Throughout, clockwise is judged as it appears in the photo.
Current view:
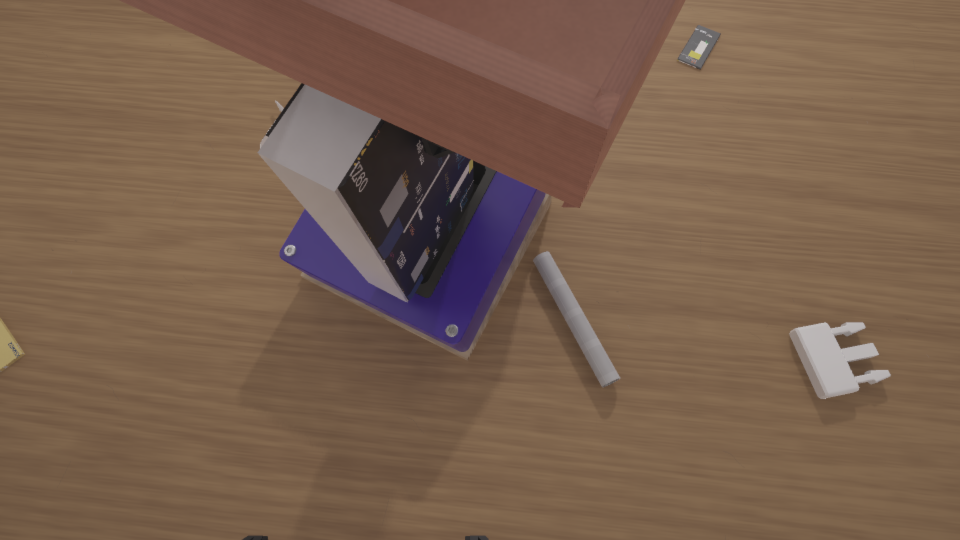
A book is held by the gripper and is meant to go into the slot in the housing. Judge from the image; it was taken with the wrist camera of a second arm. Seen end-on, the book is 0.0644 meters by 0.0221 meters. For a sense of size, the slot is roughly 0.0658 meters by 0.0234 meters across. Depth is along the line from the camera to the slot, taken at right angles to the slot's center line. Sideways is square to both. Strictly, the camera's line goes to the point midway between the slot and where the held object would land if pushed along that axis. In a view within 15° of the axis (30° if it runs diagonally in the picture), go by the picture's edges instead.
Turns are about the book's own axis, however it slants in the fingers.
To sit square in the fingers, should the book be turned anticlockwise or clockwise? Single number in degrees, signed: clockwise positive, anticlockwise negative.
0
